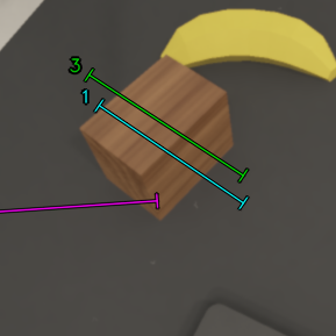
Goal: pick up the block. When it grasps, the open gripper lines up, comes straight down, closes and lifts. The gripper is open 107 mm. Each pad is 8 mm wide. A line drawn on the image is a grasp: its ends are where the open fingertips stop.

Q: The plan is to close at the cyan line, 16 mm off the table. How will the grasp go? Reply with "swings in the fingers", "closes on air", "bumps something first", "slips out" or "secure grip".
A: secure grip
